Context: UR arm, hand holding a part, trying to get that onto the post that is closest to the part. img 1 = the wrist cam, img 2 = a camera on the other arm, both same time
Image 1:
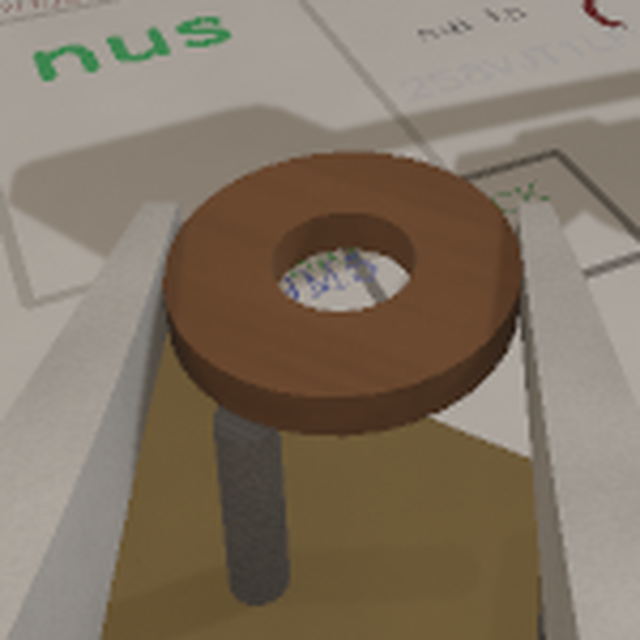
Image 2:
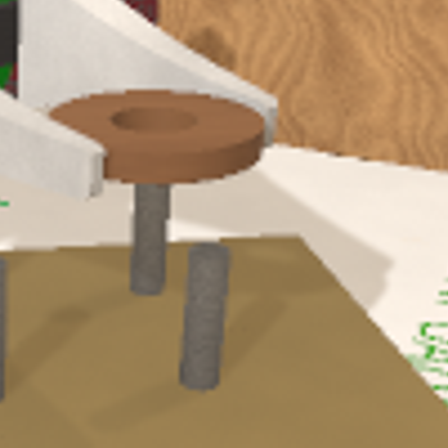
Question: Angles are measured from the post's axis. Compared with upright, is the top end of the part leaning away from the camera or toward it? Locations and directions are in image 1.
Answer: toward
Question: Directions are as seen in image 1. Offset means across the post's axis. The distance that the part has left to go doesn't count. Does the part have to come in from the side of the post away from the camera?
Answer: No
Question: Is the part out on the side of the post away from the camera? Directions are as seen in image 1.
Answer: No
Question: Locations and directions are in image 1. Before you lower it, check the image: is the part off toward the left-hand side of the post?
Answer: No
